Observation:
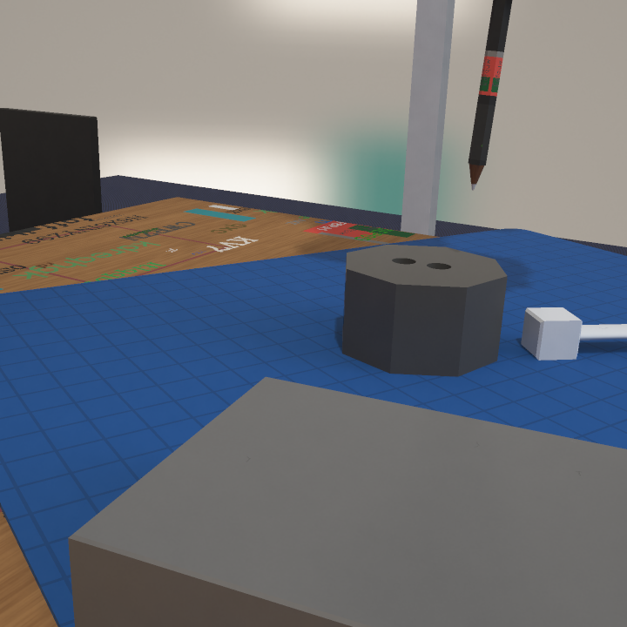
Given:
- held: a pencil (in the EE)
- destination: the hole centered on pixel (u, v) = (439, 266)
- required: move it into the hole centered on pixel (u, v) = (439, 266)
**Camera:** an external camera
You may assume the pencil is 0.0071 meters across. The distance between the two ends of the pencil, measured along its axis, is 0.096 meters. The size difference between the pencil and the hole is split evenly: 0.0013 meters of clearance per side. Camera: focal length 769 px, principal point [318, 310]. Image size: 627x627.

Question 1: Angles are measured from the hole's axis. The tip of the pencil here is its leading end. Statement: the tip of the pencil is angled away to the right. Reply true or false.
false
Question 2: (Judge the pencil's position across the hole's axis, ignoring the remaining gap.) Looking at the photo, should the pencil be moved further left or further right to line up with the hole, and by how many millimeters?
Further left, 10.3 mm
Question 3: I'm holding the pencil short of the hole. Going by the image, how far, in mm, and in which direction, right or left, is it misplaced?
10.3 mm, right
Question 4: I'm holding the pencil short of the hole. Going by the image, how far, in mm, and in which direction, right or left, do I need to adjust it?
10.3 mm, left
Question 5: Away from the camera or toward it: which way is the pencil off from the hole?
away
